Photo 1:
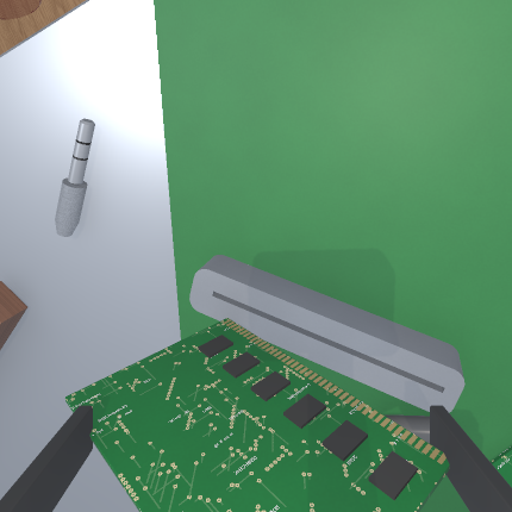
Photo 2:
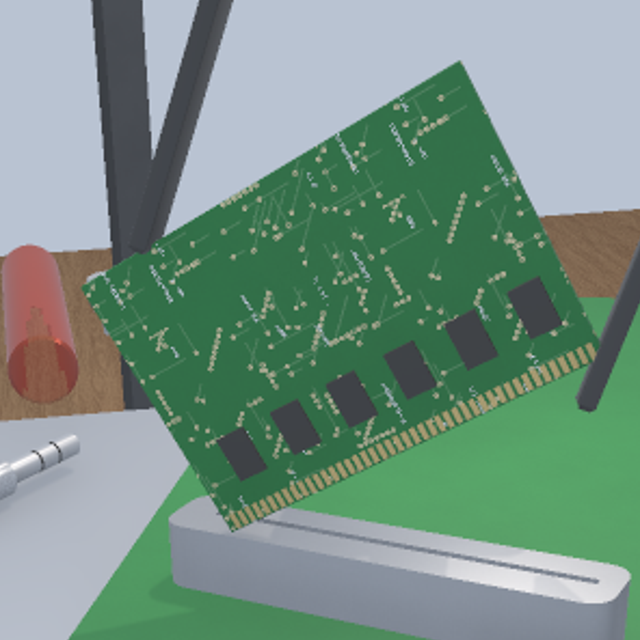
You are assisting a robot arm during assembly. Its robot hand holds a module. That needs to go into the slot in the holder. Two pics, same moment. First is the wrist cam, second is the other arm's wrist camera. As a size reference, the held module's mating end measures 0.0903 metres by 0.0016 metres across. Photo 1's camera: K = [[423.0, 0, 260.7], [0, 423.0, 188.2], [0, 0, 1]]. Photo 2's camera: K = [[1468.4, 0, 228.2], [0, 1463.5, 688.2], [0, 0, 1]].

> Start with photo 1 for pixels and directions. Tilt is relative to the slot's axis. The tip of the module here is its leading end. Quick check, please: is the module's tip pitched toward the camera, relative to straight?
Yes
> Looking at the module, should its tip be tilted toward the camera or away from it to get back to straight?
away
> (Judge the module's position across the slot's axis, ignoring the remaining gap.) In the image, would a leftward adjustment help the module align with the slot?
Yes
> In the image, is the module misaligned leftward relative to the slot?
No
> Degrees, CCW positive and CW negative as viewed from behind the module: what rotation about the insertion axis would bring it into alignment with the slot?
-15°
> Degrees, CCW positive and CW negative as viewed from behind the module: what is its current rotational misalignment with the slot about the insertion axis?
15°
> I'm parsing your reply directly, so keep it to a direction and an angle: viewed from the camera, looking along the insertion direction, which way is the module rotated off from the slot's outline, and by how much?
counterclockwise 15°
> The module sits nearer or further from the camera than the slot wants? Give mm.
Nearer, 2 mm.
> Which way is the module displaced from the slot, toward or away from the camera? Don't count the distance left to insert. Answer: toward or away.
toward
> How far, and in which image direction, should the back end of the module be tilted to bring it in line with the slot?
28° to the right
